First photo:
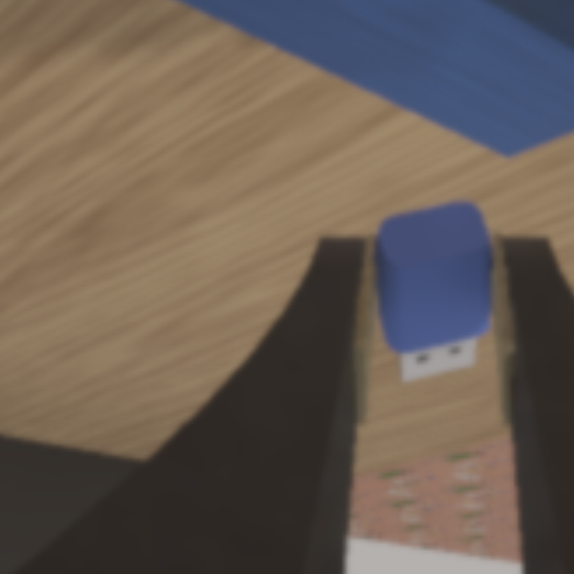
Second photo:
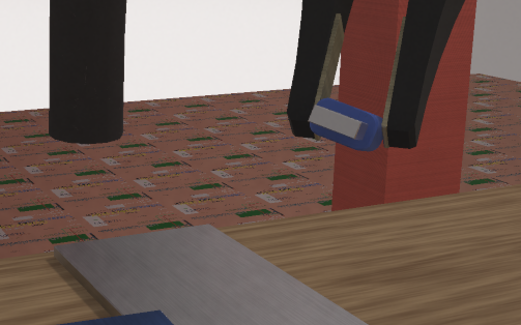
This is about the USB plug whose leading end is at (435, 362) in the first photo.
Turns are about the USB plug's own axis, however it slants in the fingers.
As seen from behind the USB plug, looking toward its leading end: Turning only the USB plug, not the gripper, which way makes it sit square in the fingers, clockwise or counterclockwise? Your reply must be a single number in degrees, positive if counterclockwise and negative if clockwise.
-15
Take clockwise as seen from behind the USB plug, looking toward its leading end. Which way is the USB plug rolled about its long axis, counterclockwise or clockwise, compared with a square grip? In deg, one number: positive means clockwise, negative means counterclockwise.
-15
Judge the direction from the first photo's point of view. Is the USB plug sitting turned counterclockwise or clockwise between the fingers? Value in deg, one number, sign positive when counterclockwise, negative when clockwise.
15
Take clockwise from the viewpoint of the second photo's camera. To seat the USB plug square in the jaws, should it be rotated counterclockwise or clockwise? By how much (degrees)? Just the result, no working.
counterclockwise, 15 degrees
